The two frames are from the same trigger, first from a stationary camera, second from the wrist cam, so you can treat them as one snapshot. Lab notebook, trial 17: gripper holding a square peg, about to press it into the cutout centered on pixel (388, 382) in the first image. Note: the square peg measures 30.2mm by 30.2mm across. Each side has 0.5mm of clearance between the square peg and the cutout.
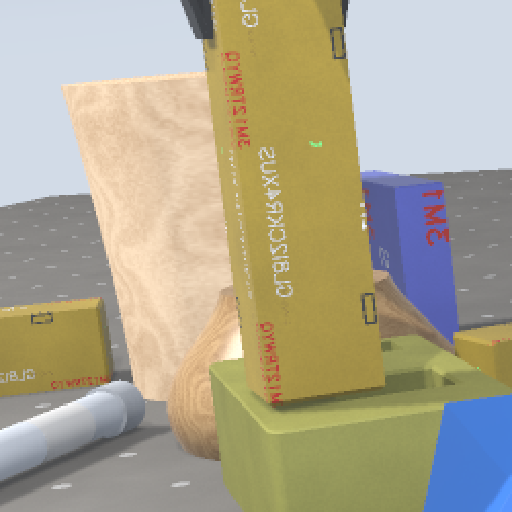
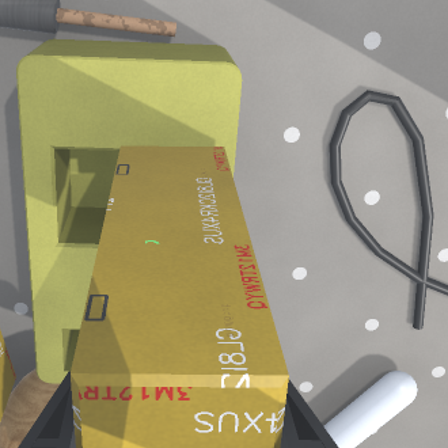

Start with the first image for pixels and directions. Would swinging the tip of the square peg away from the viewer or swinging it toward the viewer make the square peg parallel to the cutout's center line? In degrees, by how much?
Away, 1°
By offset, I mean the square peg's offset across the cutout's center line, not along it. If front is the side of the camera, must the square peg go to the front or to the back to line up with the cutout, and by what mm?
To the back, 7 mm.
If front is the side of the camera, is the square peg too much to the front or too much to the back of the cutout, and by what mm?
Too much to the front, 7 mm.
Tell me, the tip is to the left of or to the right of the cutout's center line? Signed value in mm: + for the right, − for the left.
-19
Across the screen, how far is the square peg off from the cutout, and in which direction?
19 mm to the left
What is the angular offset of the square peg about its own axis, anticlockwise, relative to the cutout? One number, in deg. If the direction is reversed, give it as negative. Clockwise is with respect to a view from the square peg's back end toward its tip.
+2
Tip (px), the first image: (315, 390)
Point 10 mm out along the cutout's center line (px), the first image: (384, 345)
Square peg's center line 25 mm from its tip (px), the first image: (304, 296)
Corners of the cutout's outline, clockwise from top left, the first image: (319, 381), (431, 365), (459, 382), (342, 400)
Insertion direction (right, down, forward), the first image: [0.08, 0.98, 0.20]
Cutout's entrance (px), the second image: (106, 200)
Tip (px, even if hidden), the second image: (171, 193)
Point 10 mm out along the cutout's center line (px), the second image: (103, 212)
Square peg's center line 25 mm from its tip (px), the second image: (172, 227)
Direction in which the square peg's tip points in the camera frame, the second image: [0.00, -0.45, 0.90]
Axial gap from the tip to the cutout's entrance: 1 mm
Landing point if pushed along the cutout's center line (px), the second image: (171, 191)
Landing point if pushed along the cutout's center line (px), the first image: (316, 395)
